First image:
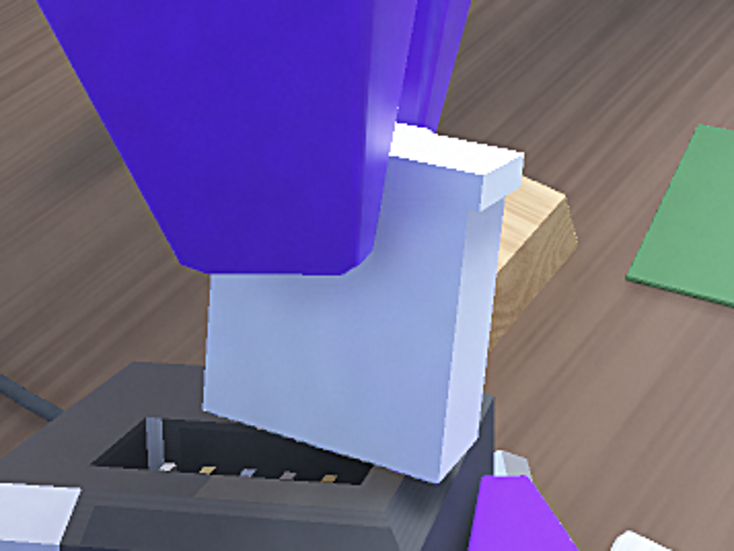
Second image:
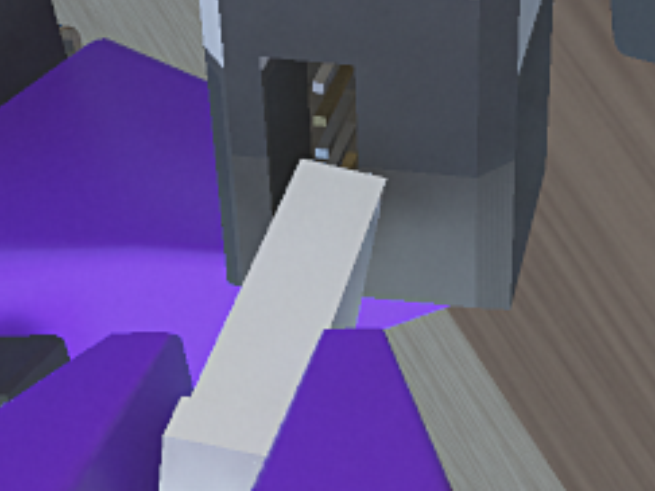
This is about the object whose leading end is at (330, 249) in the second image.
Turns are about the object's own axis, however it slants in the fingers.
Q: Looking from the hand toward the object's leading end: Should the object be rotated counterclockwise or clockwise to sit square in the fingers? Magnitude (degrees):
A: Counterclockwise, 15.8 deg
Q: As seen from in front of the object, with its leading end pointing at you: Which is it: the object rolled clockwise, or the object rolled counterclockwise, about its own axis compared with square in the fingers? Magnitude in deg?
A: Counterclockwise, 15.8 deg
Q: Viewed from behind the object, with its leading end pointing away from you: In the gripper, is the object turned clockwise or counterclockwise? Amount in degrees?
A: Clockwise, 15.8 deg
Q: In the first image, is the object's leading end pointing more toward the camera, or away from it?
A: Away
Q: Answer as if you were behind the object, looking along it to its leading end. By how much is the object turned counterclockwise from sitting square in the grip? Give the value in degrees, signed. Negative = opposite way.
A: -15.8
